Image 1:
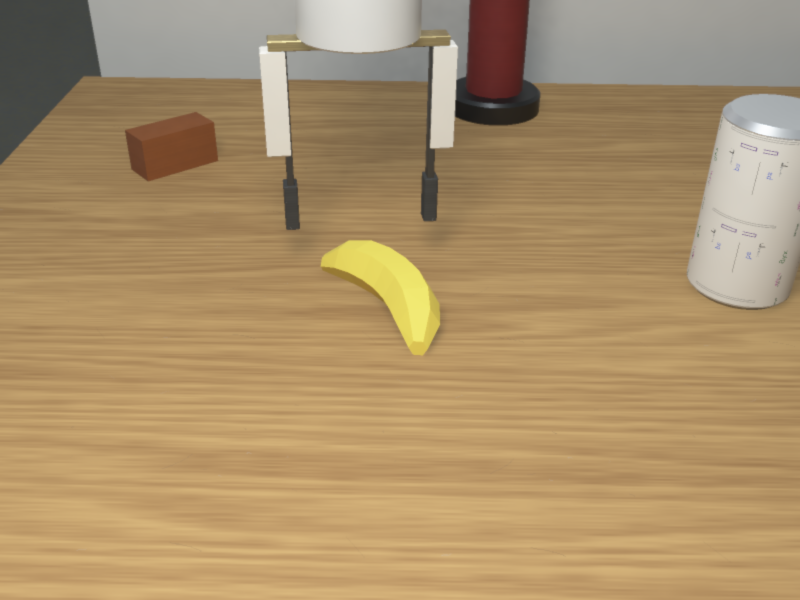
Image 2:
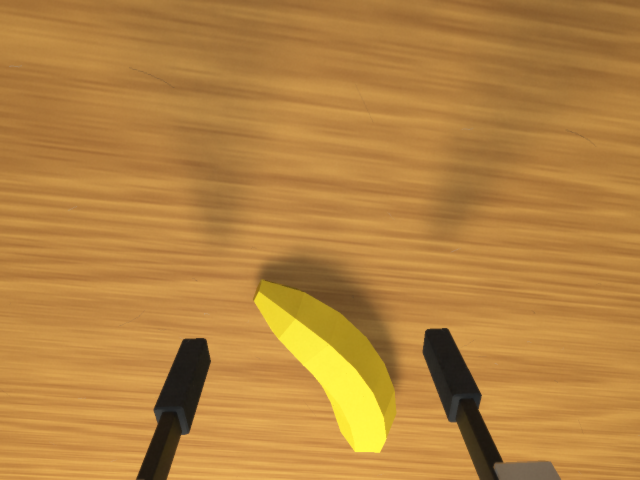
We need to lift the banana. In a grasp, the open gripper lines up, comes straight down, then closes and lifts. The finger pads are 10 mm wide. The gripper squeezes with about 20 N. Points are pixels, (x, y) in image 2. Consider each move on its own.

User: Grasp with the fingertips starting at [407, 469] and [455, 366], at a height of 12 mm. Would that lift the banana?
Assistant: No

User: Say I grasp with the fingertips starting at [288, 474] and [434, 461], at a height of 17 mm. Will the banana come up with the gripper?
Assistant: No.
